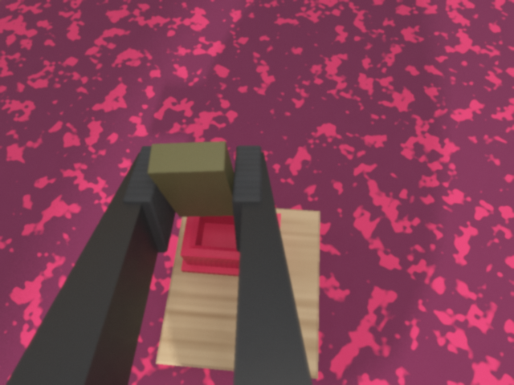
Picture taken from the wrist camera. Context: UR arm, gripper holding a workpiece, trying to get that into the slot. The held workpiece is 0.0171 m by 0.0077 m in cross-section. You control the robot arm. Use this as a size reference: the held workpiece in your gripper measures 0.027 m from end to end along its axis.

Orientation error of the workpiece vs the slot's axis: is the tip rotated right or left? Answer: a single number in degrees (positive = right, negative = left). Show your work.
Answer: Tip at (209, 204)
20 mm back along its center line: (193, 171)
If it were straight, that would be at (198, 171)
The difference has a component of 3.9 px left
At about 4.19 px/mm, that's 3.9 / 4.19 = 0.9 mm
Its back end leans asin(0.9 / 20) = 3° that way, so its tip points right
So: 3
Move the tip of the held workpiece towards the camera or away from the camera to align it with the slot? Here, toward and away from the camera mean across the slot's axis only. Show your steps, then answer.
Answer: Tip at (209, 204), slot at (229, 229)
Gap along the axis ≈ 11.0 mm
Pushed straight in, it lands at (214, 217)
Its miss has a component of 15.5 px away from the camera
Scale that way ≈ 2.96 px/mm
Offset = 15.5 / 2.96 = 5.2 mm
So: Towards
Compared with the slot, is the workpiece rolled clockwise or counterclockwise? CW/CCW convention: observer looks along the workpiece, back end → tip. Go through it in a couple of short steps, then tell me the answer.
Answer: Across its tip, its midline runs from (180, 204) to (239, 203)
Matched to the slot, that would run from (181, 202) to (238, 205)
So it's rolled about 5° counterclockwise
So: Counterclockwise
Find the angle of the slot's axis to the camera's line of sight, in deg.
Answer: 20°
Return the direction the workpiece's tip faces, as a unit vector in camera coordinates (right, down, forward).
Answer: [0.07, 0.42, 0.90]
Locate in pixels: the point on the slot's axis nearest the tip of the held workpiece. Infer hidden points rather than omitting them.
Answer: (225, 216)
